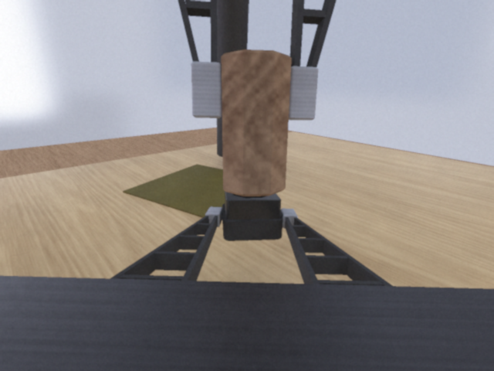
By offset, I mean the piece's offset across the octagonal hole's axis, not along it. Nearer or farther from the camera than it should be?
nearer
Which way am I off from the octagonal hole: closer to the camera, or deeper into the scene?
Closer to the camera.
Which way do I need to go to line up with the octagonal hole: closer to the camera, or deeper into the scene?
Deeper into the scene.
